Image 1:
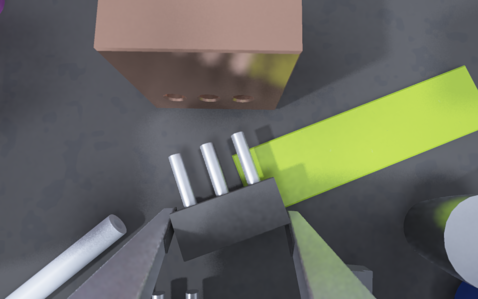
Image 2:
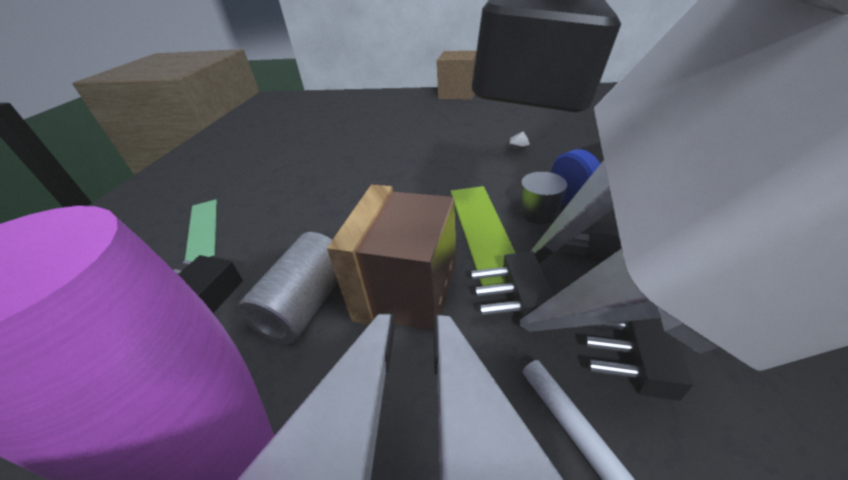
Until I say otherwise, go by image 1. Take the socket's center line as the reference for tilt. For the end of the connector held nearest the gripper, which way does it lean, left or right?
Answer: right
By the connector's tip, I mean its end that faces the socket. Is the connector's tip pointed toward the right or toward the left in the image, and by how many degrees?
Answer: Toward the left, 20.3°
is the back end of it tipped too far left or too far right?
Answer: right
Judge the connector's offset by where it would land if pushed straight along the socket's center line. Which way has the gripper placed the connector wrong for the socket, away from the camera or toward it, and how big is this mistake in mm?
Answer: Away from the camera, 5.2 mm.
